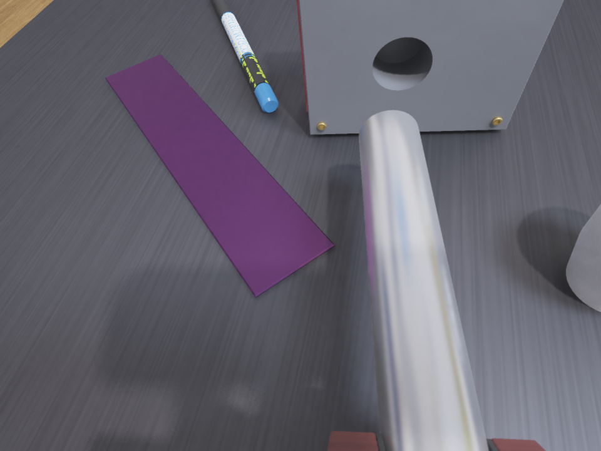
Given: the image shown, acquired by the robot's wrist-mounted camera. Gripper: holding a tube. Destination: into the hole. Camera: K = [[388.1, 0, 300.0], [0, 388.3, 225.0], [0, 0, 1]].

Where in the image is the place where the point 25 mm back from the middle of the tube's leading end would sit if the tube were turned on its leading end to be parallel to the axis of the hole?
x=394, y=196
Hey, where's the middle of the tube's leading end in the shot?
x=388, y=134
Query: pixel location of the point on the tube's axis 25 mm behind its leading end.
x=396, y=193
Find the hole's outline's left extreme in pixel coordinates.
x=372, y=72
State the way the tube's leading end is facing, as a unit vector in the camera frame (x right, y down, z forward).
[0.05, -0.79, 0.61]
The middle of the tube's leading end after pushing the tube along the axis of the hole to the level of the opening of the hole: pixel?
x=381, y=65
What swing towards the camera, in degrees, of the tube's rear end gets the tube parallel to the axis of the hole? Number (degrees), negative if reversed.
-3
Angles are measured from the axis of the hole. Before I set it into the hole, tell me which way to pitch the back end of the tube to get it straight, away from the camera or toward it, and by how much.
Away from the camera by 3°
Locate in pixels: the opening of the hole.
x=402, y=65
